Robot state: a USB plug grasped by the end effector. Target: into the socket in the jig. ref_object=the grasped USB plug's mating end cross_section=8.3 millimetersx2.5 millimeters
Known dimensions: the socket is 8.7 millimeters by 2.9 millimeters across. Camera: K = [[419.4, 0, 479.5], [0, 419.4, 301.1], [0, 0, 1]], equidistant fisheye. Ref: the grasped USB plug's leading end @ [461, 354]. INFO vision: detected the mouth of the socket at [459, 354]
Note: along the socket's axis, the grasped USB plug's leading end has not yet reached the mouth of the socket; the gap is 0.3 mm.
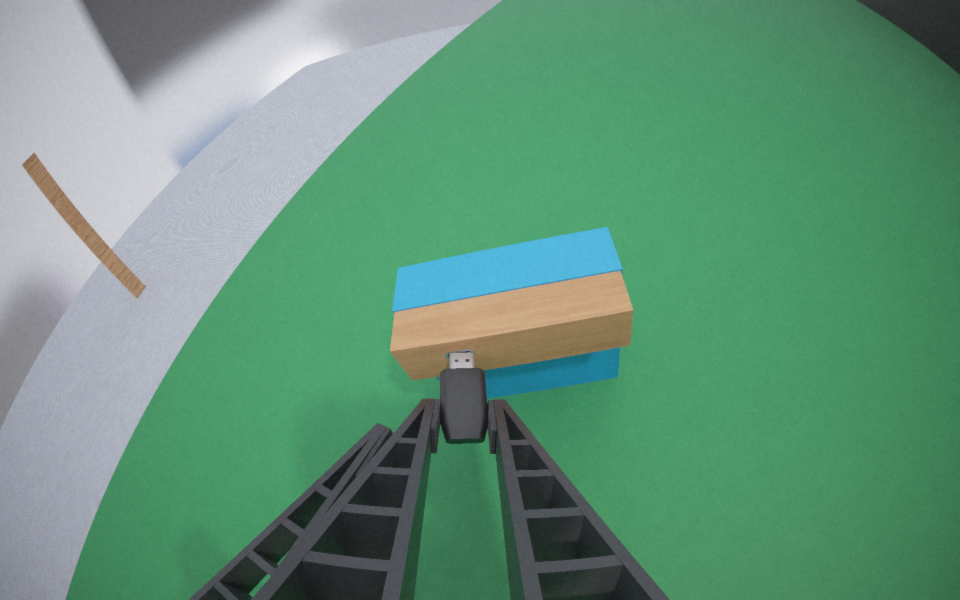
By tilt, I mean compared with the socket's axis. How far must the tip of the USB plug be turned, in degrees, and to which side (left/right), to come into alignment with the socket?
2 degrees, right

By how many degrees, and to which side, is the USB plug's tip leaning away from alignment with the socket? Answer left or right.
2 degrees, left

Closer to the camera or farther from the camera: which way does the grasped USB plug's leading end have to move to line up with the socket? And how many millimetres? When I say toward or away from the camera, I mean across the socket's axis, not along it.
Farther, 0.6 mm

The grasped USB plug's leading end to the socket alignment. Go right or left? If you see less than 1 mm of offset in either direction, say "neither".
neither

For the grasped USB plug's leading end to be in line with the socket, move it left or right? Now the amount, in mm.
Left, 0.6 mm

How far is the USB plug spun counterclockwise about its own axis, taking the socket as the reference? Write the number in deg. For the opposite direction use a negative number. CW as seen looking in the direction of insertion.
-16

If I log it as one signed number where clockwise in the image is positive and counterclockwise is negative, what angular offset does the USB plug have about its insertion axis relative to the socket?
16°
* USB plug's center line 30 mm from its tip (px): [465, 436]
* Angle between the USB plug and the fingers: 39°
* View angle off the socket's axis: 57°
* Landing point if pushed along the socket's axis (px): [461, 353]
